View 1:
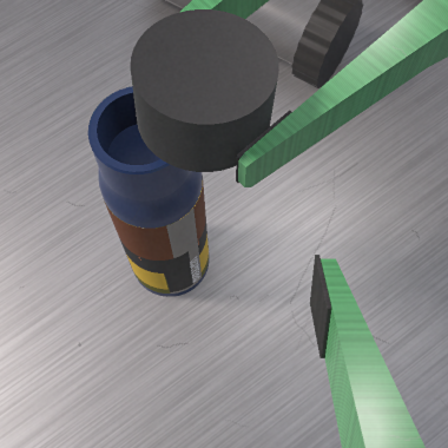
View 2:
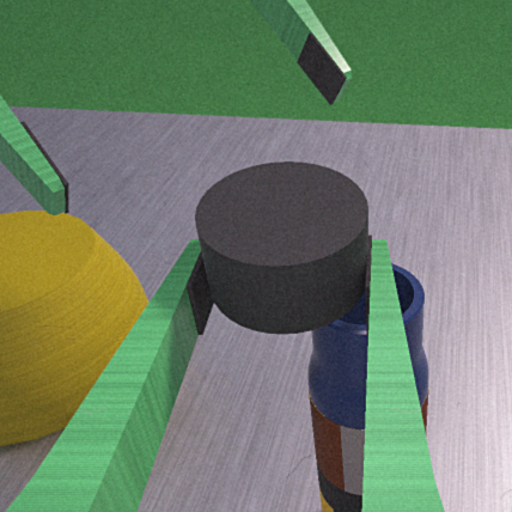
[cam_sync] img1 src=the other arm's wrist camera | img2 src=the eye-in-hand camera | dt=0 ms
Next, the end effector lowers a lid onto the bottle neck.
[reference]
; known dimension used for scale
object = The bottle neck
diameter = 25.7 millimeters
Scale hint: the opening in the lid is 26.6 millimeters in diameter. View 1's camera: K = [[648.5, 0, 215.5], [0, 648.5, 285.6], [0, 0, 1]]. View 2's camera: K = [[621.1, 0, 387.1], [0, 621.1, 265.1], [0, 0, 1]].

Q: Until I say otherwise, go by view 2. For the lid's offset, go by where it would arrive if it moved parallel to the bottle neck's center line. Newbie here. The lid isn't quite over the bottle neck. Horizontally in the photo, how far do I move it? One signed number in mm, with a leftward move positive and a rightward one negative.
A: -15.7 mm

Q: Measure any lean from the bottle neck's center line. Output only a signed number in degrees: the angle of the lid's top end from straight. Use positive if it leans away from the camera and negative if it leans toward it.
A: -6

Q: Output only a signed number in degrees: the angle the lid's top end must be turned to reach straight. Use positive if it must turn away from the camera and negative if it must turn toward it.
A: 6

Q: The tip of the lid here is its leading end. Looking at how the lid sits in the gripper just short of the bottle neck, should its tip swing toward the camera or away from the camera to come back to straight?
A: Its tip should swing 6° toward the camera.

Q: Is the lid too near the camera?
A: Yes
